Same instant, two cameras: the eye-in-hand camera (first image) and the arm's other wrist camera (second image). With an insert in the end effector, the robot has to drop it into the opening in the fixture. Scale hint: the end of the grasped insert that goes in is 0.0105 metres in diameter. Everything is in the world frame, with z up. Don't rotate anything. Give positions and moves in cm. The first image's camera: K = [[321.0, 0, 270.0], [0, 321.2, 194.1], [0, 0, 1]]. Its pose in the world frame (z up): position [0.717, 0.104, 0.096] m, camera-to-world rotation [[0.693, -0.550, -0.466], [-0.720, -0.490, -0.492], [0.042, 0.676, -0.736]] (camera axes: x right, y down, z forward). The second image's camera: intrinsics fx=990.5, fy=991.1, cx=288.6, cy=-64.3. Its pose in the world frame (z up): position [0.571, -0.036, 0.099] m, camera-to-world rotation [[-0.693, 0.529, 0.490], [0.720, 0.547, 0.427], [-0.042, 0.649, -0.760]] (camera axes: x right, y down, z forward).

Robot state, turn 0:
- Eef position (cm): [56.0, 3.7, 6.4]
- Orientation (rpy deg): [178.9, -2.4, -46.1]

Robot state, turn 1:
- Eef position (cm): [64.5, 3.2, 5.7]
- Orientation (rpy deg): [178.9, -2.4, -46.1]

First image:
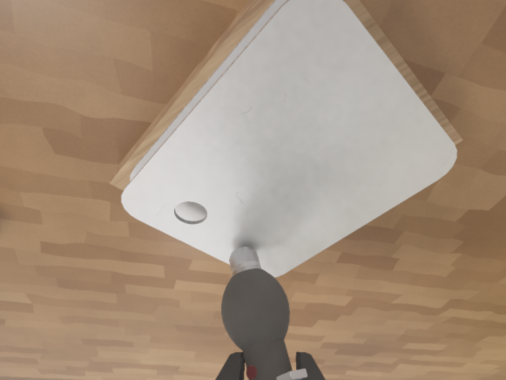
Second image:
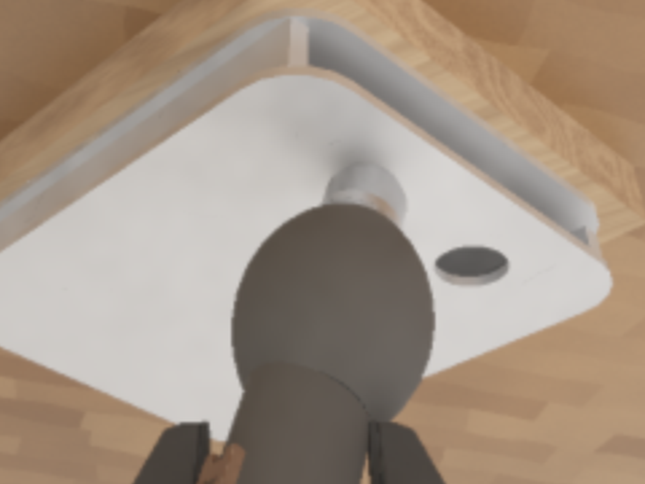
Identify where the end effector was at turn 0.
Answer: [56.0, 3.7, 6.4]
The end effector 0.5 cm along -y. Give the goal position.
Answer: [64.5, 2.7, 5.7]
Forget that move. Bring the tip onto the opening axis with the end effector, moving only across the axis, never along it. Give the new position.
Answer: [64.8, 5.7, 5.7]
